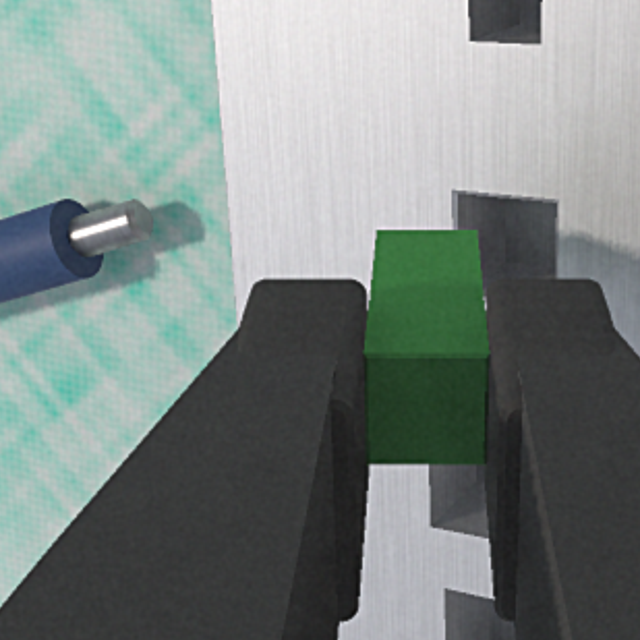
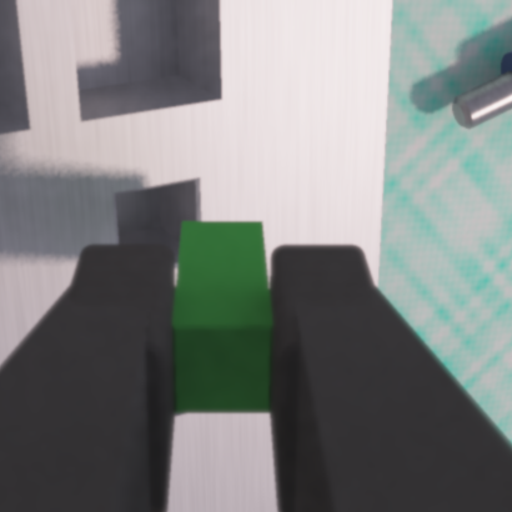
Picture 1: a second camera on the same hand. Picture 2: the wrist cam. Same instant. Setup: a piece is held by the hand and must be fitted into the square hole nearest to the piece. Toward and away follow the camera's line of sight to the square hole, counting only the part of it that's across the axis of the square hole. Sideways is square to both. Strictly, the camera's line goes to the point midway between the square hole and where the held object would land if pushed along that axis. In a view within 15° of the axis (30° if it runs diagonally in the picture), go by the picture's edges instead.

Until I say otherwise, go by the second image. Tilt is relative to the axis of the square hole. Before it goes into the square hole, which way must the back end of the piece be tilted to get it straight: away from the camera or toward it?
The back end must be tilted 20° away from the camera.
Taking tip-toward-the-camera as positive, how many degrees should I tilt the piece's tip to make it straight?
20 degrees
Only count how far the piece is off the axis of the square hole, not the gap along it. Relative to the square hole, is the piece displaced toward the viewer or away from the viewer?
Away from the viewer
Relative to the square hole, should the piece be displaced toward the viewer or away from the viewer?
Toward the viewer
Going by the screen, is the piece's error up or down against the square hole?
The error is up on the screen.
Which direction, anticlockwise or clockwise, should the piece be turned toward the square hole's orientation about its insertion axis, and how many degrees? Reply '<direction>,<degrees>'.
anticlockwise,2
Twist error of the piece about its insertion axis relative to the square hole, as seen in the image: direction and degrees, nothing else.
clockwise 2°
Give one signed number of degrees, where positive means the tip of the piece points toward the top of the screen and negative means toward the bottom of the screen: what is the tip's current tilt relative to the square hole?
16
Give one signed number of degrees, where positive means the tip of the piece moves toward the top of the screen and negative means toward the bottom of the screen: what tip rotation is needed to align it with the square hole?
-16
